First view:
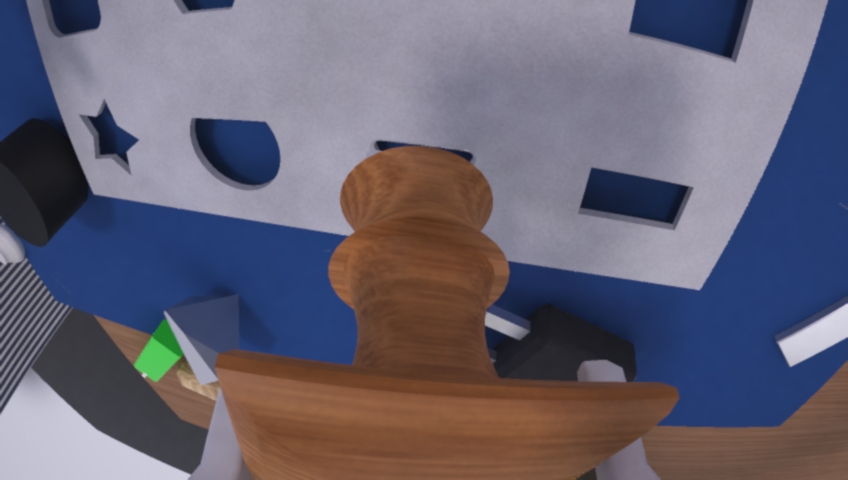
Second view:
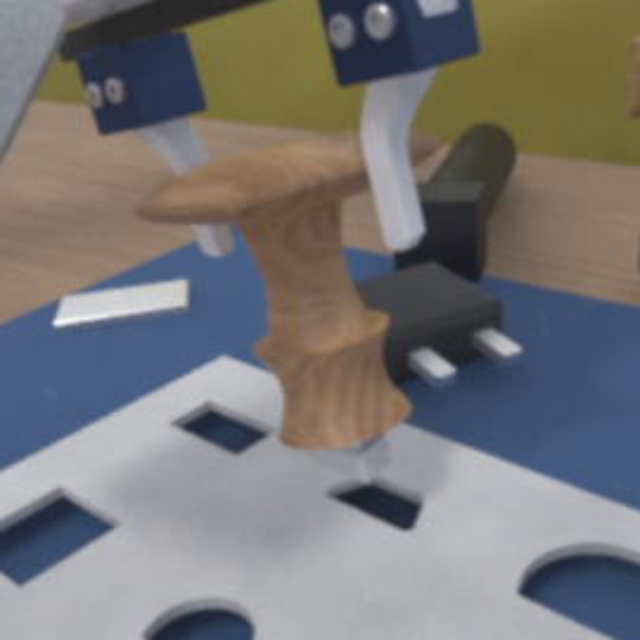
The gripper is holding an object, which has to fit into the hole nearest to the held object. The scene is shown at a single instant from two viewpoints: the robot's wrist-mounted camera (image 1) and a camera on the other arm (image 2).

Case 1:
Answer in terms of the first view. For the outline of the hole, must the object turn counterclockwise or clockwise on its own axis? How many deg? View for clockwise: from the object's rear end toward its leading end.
Counterclockwise, 13°
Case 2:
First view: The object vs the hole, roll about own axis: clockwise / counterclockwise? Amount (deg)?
Clockwise, 13°
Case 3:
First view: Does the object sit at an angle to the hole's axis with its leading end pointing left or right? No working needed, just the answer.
Left
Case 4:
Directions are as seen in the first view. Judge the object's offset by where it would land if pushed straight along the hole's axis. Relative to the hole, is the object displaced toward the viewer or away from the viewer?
Toward the viewer
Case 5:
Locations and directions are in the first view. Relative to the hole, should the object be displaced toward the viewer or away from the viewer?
Away from the viewer
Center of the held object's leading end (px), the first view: [416, 175]
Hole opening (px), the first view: [421, 166]
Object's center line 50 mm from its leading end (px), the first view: [423, 385]
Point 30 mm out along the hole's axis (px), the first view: [390, 248]
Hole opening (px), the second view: [380, 497]
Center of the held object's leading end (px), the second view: [355, 462]
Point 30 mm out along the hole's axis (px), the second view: [369, 381]
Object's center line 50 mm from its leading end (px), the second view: [294, 238]
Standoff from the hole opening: 12.1 mm
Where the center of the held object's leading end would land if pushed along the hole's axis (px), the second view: [360, 508]
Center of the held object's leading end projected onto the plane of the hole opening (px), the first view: [426, 148]
